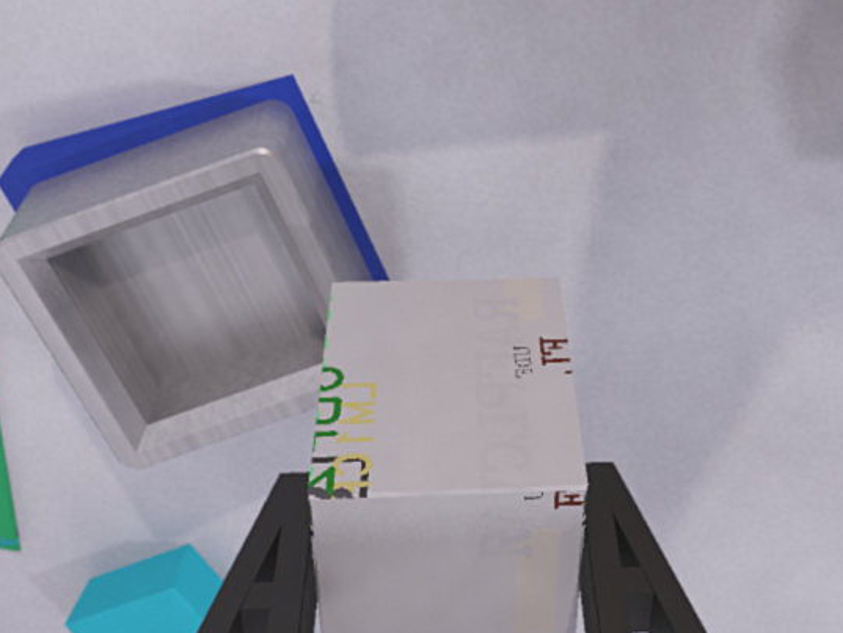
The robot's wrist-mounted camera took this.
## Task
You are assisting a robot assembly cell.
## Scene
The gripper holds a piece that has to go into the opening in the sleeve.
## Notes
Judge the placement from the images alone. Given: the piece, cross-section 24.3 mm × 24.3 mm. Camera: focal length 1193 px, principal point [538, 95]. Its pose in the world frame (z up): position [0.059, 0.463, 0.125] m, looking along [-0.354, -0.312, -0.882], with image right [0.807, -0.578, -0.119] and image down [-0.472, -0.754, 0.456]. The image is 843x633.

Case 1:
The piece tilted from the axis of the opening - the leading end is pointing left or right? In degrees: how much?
0.5° right
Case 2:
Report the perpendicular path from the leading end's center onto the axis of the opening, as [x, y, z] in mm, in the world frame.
[-22.2, 17.9, 6.4]
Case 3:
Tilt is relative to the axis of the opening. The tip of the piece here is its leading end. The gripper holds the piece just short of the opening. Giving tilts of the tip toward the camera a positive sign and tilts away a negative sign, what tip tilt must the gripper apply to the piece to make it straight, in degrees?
-8.1°
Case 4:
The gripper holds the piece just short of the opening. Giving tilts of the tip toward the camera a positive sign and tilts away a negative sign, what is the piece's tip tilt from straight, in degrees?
+8.1°
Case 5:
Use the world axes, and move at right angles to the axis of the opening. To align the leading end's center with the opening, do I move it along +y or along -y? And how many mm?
18 mm +y
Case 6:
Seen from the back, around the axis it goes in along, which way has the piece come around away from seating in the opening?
Clockwise
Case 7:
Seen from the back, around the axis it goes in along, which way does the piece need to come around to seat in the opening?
Counterclockwise
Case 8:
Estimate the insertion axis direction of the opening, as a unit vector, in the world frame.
[-0.23, 0.07, -0.97]
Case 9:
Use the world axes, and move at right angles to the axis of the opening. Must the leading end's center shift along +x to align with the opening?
No
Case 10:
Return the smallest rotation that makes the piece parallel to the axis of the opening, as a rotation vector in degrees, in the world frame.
[-5, 6, 2]
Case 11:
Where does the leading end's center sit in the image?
[447, 362]
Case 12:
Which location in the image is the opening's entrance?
[195, 318]
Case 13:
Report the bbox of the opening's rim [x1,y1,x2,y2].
[41, 192, 339, 435]
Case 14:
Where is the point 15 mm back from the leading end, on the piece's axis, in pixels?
[448, 466]
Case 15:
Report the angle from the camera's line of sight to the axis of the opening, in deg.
34.3
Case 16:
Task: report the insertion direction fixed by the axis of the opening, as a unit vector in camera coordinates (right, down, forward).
[-0.10, -0.39, 0.92]
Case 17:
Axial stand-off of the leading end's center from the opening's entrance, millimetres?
10 mm
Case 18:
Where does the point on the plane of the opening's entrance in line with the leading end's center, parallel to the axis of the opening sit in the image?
[444, 314]
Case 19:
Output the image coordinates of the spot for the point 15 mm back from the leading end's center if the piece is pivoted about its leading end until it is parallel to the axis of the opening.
[452, 450]
